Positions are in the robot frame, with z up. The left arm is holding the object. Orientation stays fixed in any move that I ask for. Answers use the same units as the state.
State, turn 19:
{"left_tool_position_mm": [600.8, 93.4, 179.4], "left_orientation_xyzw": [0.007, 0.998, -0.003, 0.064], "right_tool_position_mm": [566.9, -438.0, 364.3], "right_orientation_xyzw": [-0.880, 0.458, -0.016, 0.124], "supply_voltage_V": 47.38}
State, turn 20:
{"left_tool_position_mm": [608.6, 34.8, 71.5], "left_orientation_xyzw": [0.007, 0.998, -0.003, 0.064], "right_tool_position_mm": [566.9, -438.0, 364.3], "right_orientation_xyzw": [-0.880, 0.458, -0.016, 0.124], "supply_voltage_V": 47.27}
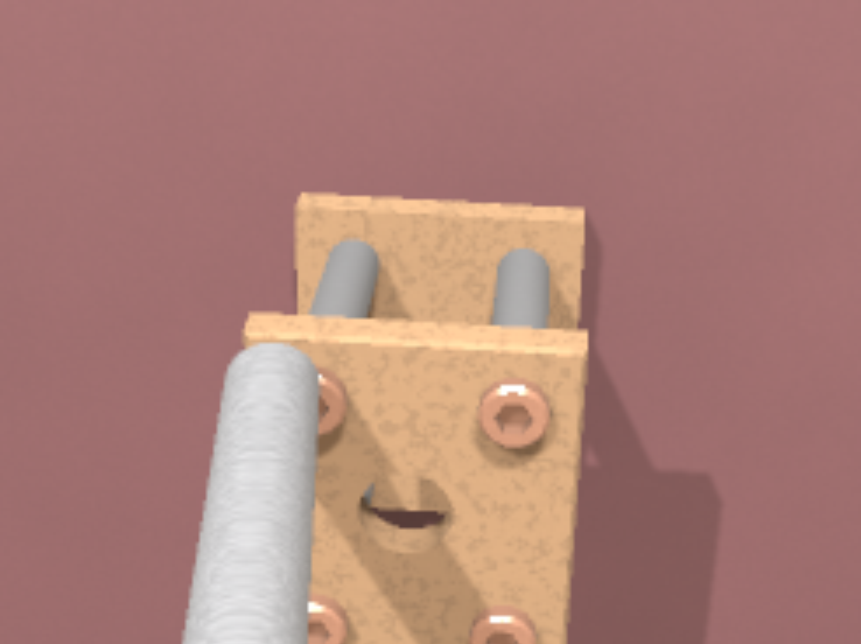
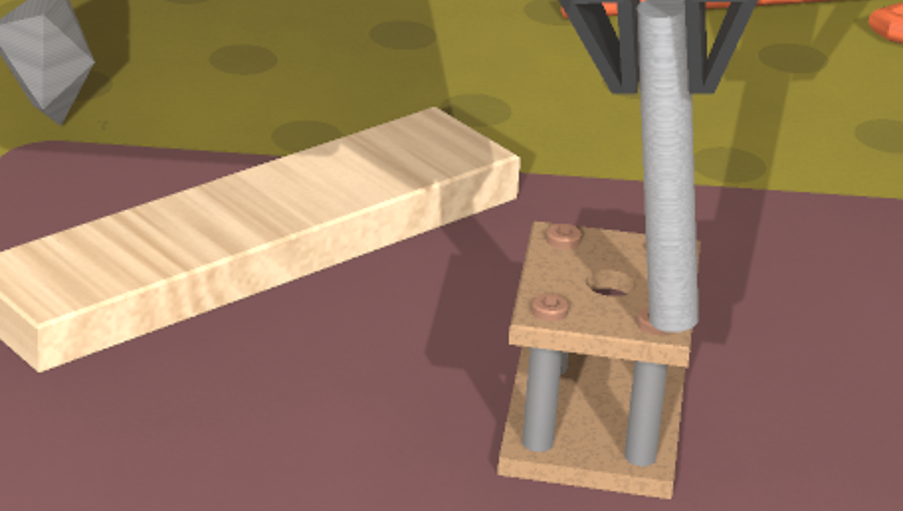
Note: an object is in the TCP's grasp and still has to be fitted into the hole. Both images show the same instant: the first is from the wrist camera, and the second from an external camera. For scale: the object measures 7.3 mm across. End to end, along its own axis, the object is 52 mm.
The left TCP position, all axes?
[608.6, 34.8, 71.5]

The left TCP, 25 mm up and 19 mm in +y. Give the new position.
[608.6, 53.8, 96.5]

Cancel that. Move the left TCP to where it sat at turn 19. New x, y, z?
[600.8, 93.4, 179.4]
